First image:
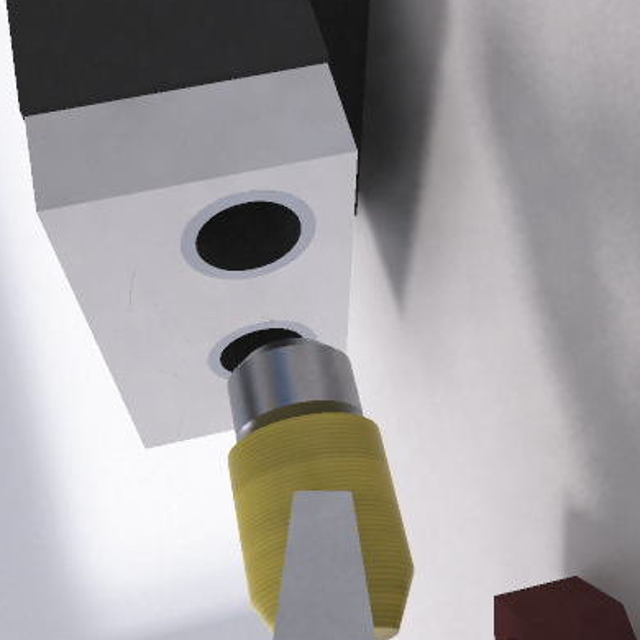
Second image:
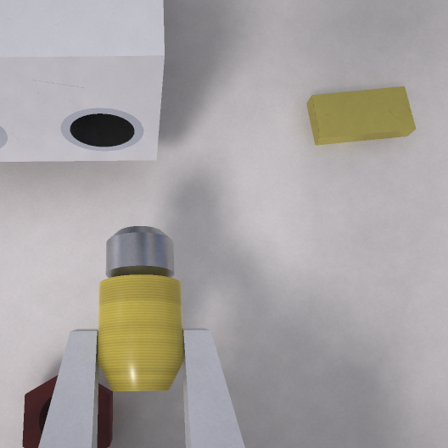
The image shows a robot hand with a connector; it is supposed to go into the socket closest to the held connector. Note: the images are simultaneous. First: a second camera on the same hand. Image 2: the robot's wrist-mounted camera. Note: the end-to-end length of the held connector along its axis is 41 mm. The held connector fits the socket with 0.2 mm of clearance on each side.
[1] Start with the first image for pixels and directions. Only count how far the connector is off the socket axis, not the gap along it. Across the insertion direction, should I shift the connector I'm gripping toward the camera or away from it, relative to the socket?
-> I should shift it away from the camera.

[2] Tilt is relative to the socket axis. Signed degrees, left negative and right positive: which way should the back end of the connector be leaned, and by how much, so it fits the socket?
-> +3°

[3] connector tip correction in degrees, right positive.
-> -3

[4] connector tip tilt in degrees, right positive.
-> 3
